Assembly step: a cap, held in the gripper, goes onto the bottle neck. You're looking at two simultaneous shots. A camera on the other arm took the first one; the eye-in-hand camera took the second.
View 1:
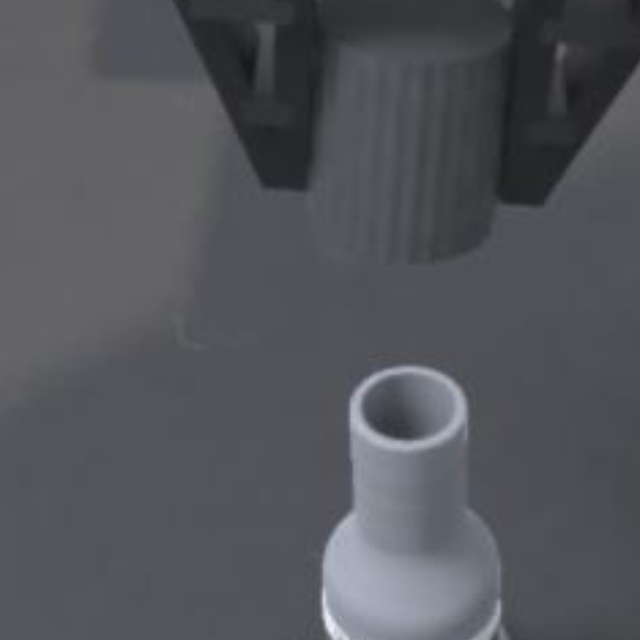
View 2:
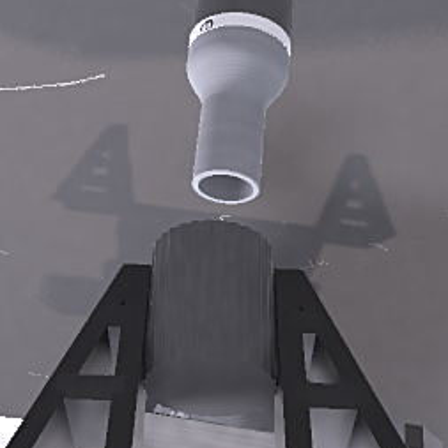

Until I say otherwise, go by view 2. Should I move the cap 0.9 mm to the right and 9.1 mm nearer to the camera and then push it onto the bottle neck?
Not yet. That move goes the wrong way. Tilt the cap's back end 4.1° to the left and 8.7° further from the camera, pivoting on its leading end. Move the cap 0.9 mm to the right and 9.1 mm further from the camera. Then push it straight on.

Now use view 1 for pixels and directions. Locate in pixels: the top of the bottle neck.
(408, 406)

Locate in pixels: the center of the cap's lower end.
(401, 213)

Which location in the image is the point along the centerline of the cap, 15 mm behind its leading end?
(412, 63)

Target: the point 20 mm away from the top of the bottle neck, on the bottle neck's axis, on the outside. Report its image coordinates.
(405, 240)

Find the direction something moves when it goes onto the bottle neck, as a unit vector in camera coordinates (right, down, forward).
[-0.02, 0.71, 0.70]

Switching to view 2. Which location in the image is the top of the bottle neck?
(225, 188)

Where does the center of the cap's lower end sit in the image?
(212, 254)

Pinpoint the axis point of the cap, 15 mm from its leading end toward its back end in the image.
(210, 355)

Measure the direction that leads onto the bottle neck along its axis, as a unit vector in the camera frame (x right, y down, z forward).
[0.12, -0.78, 0.62]

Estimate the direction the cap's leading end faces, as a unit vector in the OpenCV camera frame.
[0.04, -0.68, 0.73]

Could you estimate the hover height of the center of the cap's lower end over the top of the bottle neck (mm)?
15.4 mm

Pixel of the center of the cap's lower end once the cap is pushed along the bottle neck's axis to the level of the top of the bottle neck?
(222, 159)

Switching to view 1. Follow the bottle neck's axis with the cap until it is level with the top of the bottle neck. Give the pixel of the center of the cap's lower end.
(403, 338)
